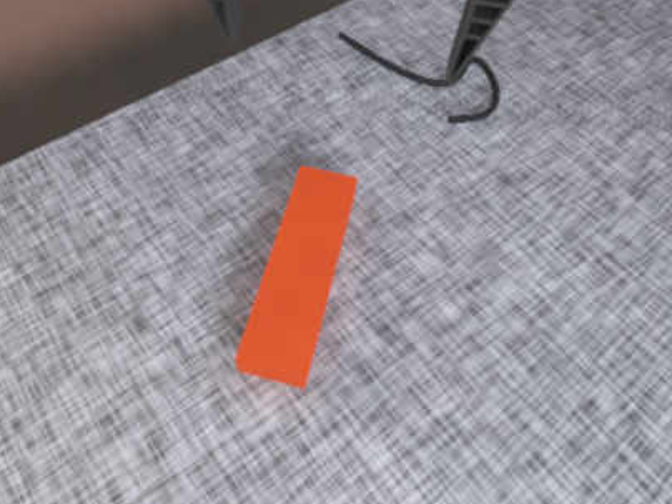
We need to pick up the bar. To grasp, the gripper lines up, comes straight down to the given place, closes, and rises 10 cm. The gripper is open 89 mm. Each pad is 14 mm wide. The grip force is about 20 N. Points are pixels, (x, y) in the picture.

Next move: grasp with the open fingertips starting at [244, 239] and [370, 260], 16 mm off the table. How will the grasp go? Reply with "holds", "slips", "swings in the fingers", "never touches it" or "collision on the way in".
holds
